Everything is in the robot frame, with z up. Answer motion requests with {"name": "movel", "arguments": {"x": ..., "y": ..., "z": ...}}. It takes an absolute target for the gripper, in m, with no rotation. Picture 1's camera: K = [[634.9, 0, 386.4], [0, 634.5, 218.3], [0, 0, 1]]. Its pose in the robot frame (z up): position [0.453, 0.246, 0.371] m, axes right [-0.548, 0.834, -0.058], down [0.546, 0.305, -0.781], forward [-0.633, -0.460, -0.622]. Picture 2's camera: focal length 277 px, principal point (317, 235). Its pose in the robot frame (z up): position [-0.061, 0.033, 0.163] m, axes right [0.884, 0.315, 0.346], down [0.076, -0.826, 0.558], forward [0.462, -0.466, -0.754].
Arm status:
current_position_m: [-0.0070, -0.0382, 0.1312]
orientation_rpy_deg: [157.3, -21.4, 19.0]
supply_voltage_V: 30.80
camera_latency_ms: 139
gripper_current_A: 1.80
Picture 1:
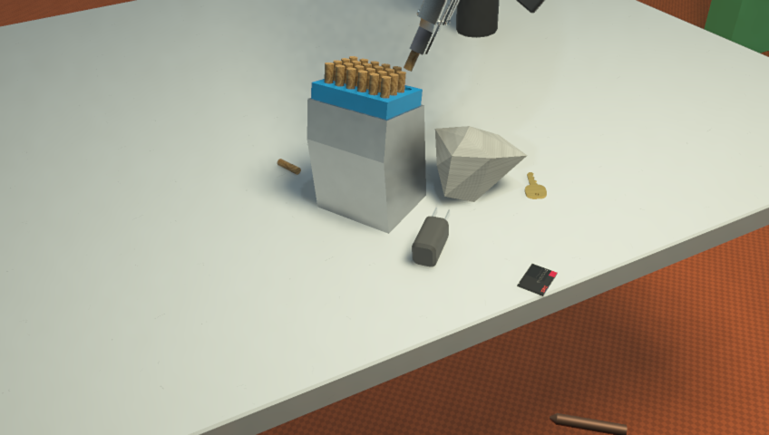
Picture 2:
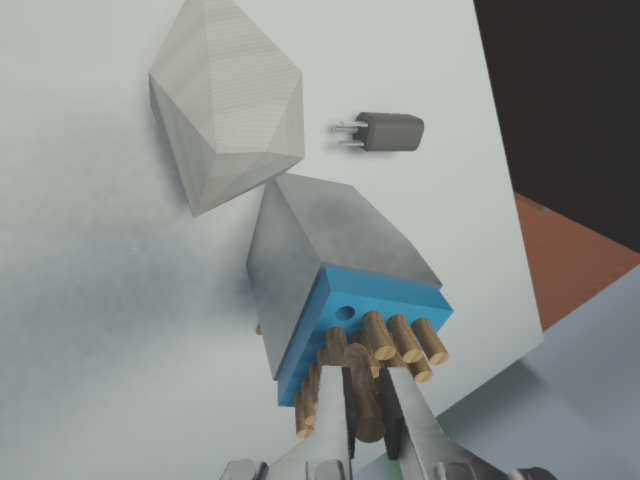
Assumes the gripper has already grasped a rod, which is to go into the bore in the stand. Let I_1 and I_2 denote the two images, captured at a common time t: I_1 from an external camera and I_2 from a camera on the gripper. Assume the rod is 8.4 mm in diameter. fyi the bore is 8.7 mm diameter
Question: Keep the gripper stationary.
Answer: {"name": "movel", "arguments": {"x": -0.0070, "y": -0.0382, "z": 0.1312}}
